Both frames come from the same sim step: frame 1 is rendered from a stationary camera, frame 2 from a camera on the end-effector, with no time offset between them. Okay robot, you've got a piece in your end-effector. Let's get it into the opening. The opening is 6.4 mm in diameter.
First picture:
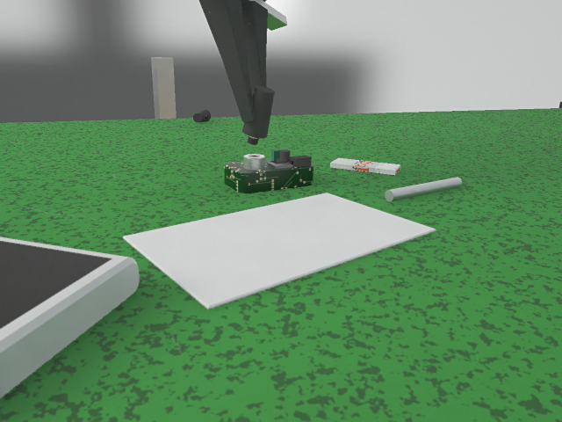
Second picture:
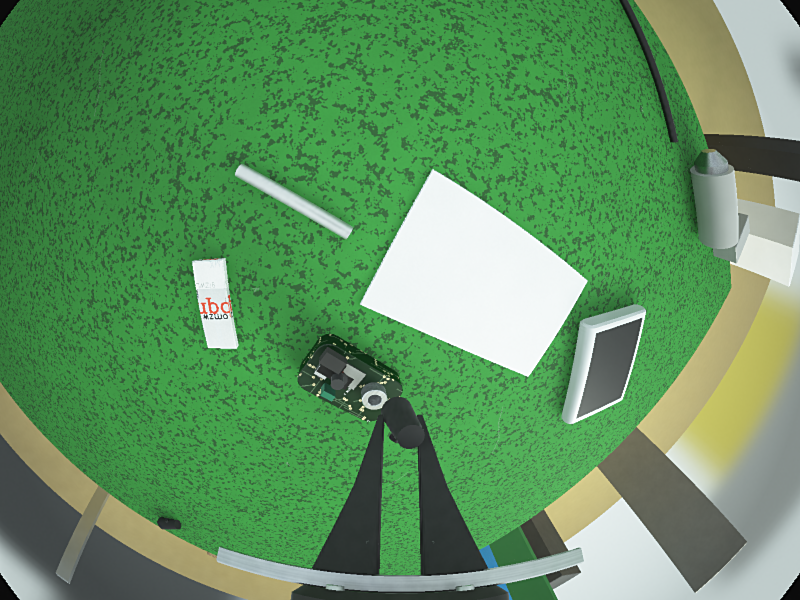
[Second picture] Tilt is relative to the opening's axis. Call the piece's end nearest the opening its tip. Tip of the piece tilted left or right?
Left
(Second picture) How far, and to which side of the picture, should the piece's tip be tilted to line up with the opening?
6° to the right
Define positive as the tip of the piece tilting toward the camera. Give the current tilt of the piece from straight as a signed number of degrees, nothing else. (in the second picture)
-16
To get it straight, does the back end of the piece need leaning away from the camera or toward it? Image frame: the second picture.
Away from the camera
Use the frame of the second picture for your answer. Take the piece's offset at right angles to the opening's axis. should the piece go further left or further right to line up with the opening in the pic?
further left
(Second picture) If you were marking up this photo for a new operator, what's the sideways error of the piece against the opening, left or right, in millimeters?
Right, 7.9 mm
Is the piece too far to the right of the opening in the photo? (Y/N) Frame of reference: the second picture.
Y
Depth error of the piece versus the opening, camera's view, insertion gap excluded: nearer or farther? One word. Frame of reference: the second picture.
nearer
